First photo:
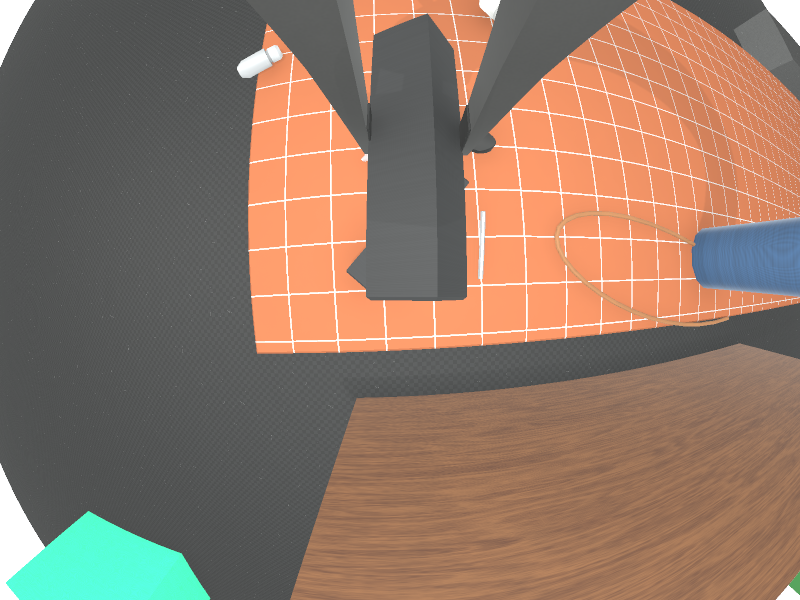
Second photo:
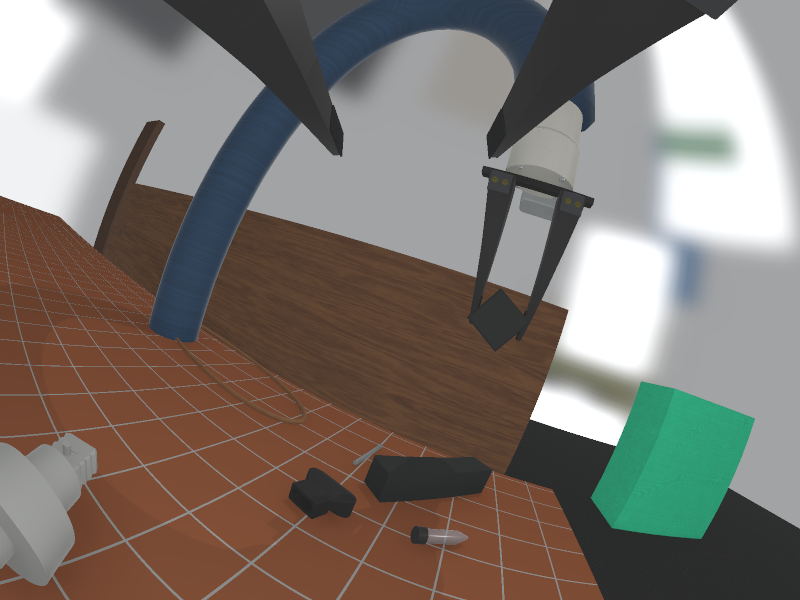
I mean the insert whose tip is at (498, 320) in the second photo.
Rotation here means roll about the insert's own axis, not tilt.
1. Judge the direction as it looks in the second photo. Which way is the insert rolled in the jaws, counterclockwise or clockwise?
Clockwise

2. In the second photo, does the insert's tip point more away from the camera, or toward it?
Toward

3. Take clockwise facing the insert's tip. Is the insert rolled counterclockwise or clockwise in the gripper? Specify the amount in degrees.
Clockwise, 31 degrees

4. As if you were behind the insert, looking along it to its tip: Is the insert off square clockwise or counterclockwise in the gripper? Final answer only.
Counterclockwise

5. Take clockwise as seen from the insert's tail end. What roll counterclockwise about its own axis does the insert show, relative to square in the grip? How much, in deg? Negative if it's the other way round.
31
